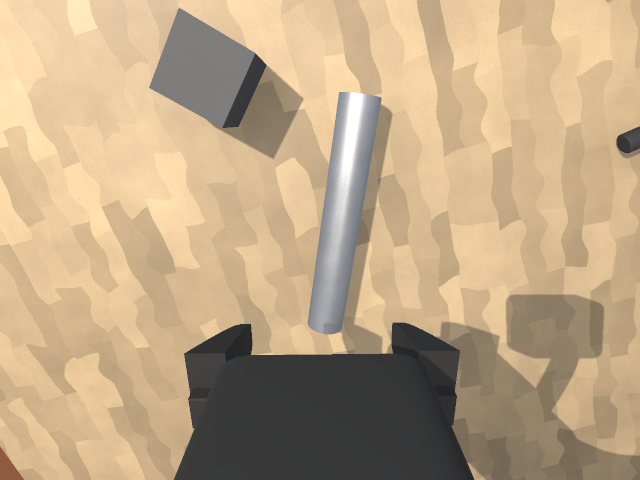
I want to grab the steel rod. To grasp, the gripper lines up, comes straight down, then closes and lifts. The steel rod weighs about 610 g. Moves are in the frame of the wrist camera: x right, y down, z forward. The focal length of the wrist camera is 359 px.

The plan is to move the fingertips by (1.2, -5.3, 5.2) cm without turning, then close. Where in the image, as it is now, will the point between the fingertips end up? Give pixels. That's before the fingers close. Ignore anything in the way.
(341, 224)

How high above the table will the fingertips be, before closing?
2.8 cm

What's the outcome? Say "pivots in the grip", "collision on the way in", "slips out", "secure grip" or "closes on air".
closes on air
